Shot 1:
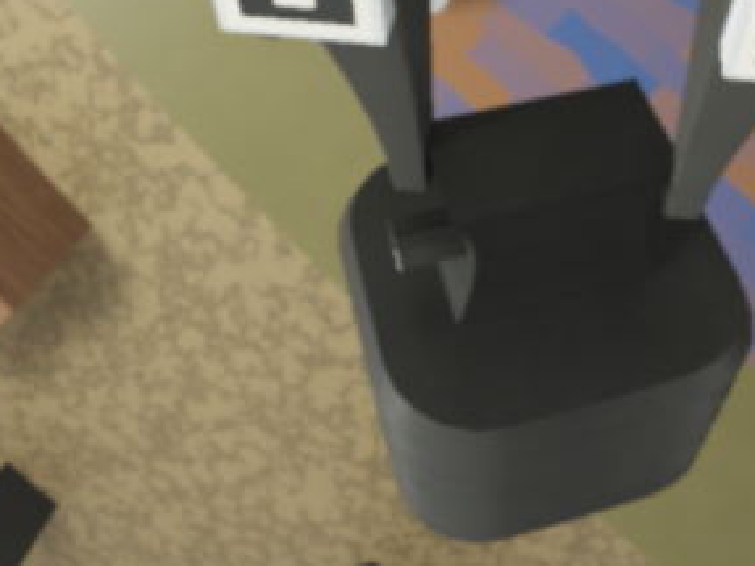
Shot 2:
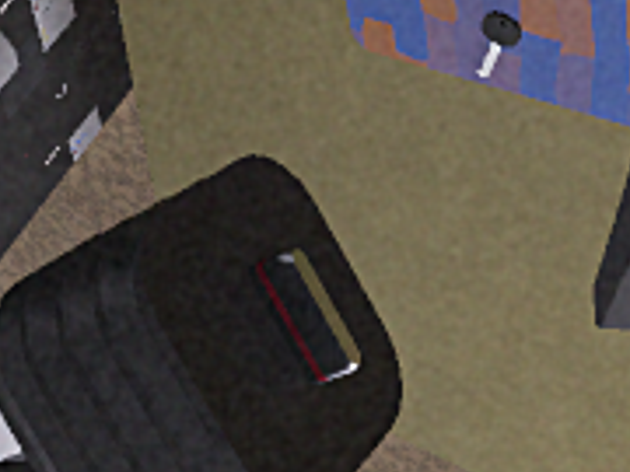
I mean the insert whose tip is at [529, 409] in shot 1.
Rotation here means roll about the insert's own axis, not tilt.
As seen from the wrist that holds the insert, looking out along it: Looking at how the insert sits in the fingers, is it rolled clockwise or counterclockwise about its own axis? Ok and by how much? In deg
24° counterclockwise

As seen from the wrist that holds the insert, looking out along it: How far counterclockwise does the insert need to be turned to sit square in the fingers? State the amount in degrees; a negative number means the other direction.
-24

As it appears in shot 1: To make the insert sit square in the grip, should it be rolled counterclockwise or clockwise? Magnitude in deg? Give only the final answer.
24° clockwise
